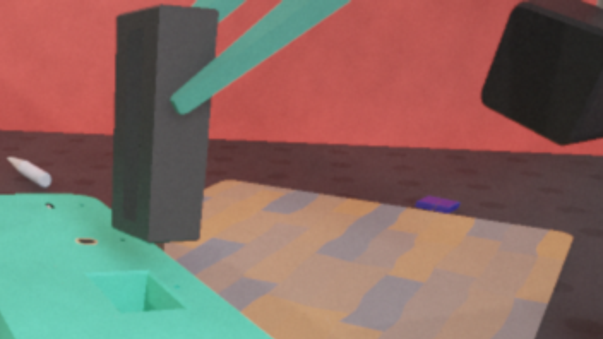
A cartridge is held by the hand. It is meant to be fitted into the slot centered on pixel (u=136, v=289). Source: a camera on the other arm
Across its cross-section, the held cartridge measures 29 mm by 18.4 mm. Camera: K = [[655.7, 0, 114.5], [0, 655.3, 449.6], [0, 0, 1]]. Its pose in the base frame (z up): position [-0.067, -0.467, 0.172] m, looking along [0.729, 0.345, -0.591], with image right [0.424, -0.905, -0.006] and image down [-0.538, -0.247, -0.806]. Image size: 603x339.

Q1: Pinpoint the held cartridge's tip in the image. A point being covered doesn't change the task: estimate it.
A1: [153, 234]
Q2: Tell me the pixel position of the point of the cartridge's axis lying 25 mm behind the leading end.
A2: [158, 152]
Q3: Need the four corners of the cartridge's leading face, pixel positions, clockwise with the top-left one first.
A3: [114, 228], [157, 226], [196, 241], [149, 243]
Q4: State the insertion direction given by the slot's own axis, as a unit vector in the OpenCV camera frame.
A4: [-0.08, 0.82, 0.56]
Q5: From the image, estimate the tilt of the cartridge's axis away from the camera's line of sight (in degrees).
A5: 80 deg
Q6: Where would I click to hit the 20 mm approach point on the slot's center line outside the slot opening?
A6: [142, 226]
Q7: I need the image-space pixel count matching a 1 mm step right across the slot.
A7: 3.1
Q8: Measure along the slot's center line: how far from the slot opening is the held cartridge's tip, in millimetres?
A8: 12.8 mm
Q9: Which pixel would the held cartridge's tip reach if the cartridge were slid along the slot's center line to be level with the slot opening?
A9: [149, 272]
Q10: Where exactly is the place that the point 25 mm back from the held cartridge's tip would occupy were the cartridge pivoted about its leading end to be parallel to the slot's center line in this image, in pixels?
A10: [163, 153]
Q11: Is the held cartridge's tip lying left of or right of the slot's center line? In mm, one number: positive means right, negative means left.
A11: +3.7
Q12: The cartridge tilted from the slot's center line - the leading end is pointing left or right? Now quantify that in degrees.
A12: right, 4 deg
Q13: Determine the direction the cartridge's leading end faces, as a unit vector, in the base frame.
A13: [-0.14, -0.03, -0.99]
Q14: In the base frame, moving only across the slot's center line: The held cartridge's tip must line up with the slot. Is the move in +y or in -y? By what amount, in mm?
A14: -y, 2.9 mm
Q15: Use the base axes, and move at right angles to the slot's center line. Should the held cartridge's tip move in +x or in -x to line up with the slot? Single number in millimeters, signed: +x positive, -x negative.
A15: -18.1
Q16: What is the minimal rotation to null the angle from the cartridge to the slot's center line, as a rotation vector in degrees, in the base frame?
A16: [6, -4, -1]
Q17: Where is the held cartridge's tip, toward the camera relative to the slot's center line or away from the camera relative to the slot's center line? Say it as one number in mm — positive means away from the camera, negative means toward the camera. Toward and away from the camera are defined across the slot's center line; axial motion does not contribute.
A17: +18.0
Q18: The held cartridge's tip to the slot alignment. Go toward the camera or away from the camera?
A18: toward
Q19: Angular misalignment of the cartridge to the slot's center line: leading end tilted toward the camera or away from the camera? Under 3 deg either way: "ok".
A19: toward
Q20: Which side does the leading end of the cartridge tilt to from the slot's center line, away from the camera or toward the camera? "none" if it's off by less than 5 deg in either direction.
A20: toward
